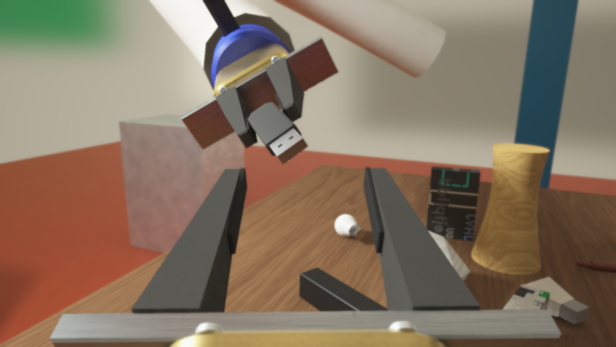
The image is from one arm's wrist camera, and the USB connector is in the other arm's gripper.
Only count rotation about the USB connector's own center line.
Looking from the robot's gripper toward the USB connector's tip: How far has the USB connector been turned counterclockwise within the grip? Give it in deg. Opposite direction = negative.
-3
